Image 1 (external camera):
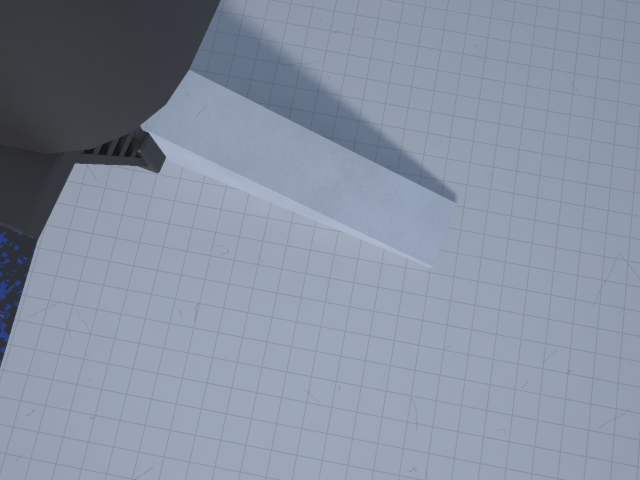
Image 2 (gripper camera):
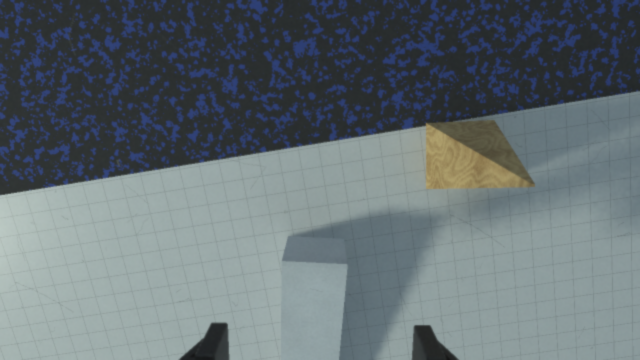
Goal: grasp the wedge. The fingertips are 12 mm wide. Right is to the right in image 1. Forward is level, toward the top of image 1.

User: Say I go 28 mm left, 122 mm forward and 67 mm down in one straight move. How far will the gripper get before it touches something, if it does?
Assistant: About 100 mm
